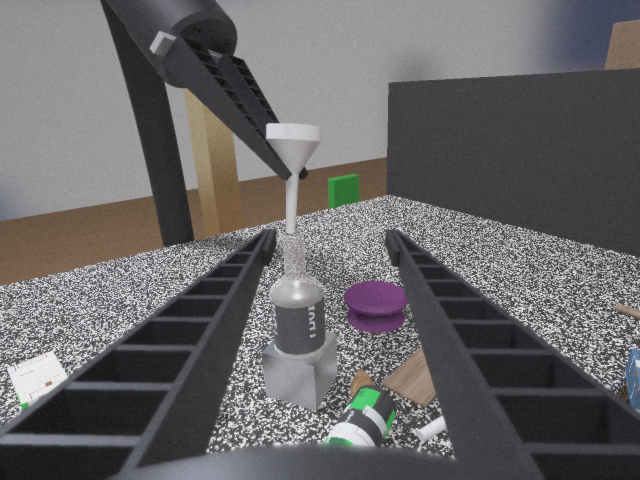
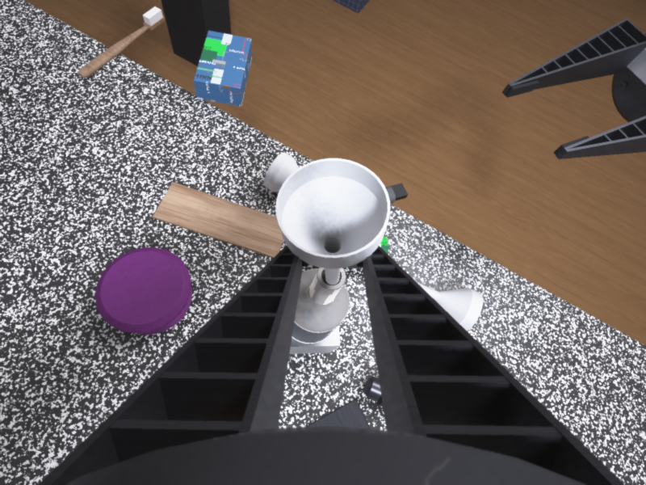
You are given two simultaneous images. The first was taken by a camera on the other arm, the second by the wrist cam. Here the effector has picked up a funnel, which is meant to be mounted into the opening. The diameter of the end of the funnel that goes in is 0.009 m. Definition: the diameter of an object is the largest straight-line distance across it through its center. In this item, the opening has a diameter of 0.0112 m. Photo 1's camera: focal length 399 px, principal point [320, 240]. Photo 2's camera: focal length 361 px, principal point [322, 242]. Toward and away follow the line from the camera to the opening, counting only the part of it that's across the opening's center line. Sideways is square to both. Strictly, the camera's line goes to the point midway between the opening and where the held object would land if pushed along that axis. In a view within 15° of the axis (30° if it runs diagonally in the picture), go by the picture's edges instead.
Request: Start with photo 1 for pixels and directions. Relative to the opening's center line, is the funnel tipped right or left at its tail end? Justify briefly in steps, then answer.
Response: Leading end at [290, 232]
50 mm back along its center line: [292, 164]
If it were straight, that would be at [285, 165]
The difference has a component of 7.2 px right
At about 1.41 px/mm, that's 7.2 / 1.41 = 5.1 mm
Its tail end leans asin(5.1 / 50) = 6° that way, so its leading end points left
So: right

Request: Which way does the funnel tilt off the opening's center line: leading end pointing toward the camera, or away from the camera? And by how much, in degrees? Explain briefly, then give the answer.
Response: If it were straight, the funnel would be seen about 71° from end-on
It's seen about 80° from end-on
Its tail end leans 80 - 71 = 9° away from the camera, so its leading end points toward the camera
So: toward, 9°
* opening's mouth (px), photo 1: [292, 233]
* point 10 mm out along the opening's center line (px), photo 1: [292, 220]
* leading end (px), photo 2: [332, 278]
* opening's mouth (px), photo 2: [331, 275]
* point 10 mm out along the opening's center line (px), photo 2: [335, 269]
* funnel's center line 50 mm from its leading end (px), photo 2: [332, 238]
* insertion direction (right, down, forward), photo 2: [-0.16, 0.40, 0.90]
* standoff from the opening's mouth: 0.8 mm
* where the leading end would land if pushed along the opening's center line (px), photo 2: [332, 278]
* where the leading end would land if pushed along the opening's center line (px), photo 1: [290, 233]

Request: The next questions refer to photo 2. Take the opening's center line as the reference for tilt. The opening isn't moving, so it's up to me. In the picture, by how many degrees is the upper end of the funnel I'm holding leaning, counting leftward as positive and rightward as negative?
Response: 9°

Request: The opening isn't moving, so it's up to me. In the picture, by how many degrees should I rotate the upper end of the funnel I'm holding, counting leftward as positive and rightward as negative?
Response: -9°
